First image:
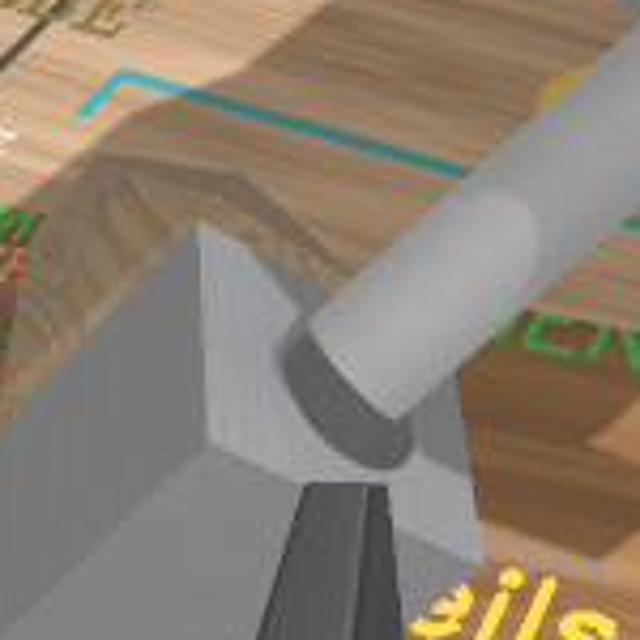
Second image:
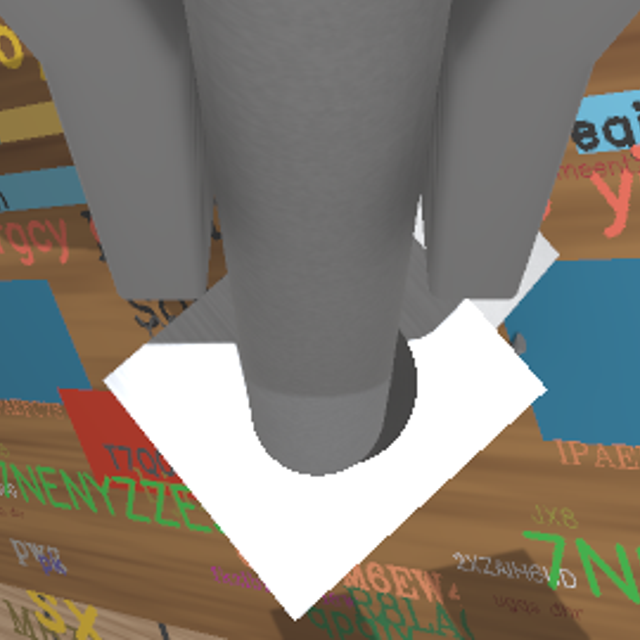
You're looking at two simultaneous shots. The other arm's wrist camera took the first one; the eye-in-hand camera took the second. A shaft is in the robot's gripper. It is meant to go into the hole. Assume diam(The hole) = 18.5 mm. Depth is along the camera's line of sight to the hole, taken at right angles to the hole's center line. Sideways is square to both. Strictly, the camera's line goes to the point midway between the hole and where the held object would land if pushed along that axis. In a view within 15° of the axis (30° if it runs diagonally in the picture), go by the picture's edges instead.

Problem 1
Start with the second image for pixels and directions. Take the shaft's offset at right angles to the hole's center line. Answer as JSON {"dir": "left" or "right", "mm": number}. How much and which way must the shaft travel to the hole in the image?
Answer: {"dir": "right", "mm": 2.3}
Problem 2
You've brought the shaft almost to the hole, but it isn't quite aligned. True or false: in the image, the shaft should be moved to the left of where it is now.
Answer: False
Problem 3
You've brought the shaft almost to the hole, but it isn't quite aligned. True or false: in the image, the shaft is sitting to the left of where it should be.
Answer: True
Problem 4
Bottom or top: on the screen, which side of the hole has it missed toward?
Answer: bottom
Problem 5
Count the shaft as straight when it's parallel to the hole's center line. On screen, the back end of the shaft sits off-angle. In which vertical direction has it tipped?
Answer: Up
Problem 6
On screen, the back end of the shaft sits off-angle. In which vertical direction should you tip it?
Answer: Down
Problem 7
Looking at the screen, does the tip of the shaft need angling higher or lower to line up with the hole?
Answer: Higher
